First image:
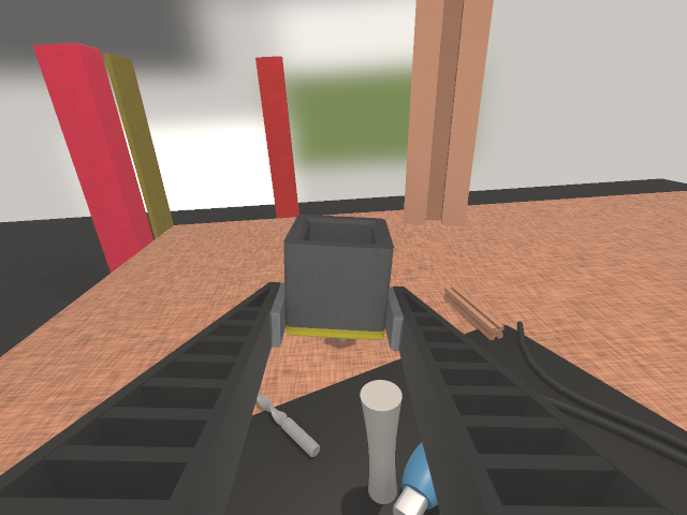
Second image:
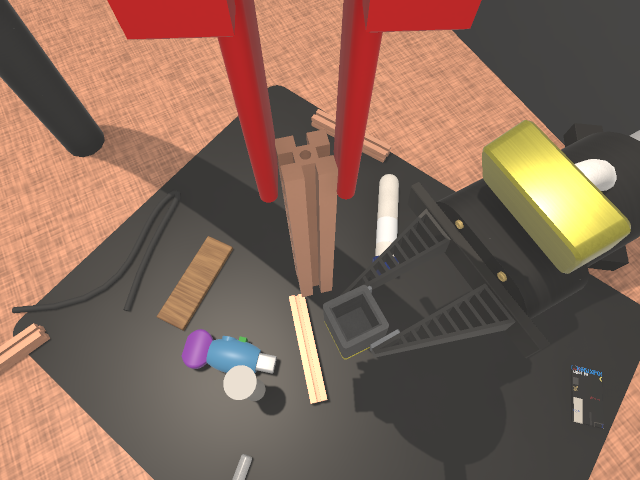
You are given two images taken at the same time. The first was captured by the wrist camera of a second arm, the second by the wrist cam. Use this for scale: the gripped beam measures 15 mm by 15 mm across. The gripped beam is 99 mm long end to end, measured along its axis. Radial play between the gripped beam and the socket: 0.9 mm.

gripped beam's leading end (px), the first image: (433, 216)
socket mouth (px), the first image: (340, 229)
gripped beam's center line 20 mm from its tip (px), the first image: (440, 139)
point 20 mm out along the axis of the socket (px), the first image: (344, 144)
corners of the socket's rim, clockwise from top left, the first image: (310, 218), (372, 221), (376, 242), (301, 238)
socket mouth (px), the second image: (355, 315)
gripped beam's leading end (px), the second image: (313, 279)
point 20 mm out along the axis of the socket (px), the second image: (356, 300)
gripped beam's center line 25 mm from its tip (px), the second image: (312, 259)
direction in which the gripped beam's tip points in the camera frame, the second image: [0.01, 0.44, 0.90]
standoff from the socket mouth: 1.7 mm
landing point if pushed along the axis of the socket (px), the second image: (313, 281)
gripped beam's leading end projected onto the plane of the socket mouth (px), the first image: (432, 222)
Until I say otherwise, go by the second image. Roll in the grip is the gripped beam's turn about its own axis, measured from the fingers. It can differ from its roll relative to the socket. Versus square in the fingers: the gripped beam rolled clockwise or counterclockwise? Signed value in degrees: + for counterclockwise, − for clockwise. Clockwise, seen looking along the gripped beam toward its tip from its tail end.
10.8
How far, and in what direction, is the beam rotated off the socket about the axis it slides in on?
11.9 degrees clockwise
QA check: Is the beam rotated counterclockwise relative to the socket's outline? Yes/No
No
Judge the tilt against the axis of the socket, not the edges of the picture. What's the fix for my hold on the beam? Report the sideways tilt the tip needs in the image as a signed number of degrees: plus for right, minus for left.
2.0°
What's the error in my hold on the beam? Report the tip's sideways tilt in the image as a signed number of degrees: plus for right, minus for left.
-2.0°
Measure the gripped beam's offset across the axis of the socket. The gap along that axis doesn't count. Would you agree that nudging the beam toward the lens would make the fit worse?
No
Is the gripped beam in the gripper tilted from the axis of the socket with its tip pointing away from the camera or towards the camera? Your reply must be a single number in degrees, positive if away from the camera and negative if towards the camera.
2.6
